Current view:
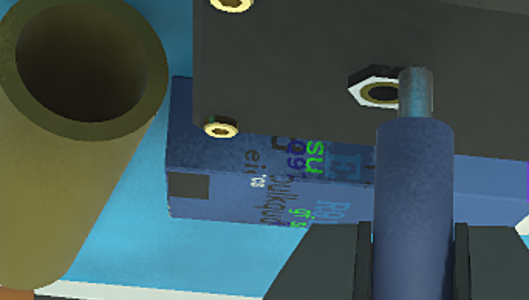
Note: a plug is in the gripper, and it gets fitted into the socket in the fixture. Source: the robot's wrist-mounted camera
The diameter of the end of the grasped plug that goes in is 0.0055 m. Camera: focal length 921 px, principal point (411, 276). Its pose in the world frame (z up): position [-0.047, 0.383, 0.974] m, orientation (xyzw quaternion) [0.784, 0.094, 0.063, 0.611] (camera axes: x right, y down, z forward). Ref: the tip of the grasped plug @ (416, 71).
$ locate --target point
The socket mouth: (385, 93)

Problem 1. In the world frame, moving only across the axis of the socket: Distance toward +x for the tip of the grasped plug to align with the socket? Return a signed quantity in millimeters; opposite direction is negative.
-3
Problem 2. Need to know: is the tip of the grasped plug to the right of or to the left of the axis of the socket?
Right
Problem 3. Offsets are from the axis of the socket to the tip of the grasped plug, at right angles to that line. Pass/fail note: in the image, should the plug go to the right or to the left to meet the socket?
To the left
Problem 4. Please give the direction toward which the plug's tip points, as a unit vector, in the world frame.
[0.01, -0.04, -1.00]
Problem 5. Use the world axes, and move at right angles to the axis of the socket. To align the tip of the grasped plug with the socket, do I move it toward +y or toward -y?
-y
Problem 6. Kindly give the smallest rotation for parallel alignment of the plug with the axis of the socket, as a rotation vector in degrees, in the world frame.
[2, 1, 0]
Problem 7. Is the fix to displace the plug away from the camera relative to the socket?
Yes
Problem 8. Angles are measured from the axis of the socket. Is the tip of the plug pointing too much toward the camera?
No
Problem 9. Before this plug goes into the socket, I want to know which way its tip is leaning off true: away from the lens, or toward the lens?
Away from the lens
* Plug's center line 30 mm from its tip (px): (412, 249)
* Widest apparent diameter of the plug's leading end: 24 px
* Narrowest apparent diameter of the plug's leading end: 12 px
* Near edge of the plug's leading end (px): (416, 65)
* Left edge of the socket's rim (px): (367, 92)
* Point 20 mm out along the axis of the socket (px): (382, 204)
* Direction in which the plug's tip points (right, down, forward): [0.02, -0.96, 0.29]
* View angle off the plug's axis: 61 degrees
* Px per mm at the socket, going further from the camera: 2.6
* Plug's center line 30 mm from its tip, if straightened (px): (413, 251)
